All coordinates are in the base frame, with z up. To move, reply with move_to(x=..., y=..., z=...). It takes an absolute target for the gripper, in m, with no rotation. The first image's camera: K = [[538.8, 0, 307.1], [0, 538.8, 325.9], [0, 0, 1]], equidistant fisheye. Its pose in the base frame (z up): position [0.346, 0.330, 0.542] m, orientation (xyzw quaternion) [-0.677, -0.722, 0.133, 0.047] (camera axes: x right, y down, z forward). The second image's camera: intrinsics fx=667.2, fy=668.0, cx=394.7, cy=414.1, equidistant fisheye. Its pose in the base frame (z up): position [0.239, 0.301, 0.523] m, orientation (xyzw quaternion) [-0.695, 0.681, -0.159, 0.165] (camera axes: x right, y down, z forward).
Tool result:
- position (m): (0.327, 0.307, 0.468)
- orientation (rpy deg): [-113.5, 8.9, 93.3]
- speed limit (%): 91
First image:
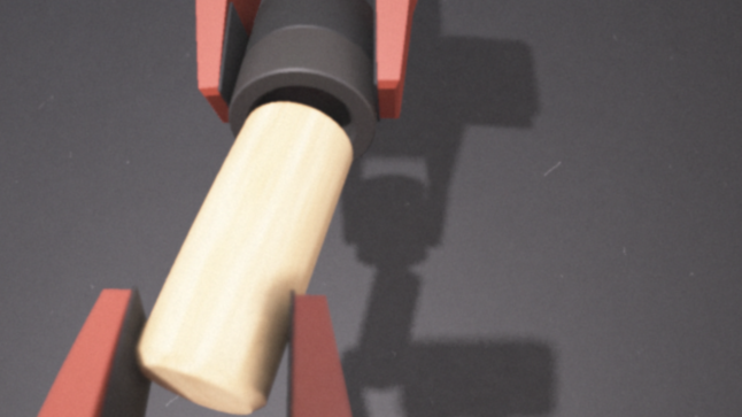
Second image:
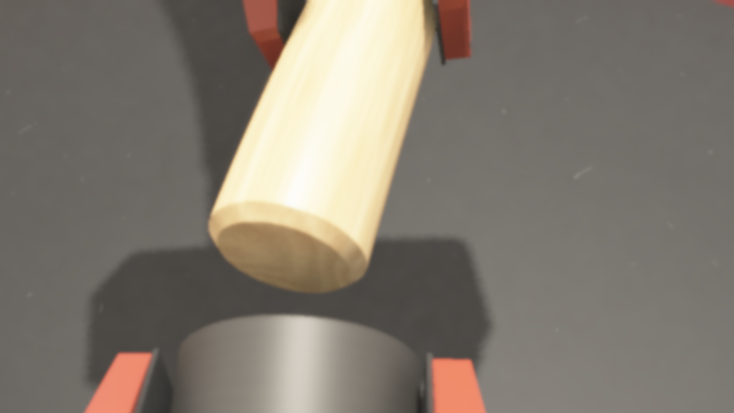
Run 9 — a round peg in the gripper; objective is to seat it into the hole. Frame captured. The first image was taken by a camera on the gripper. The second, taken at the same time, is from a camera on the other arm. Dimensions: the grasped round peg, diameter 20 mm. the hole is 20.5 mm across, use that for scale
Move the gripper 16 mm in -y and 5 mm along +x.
move_to(x=0.332, y=0.291, z=0.468)

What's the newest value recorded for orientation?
[-113.5, 8.9, 93.3]
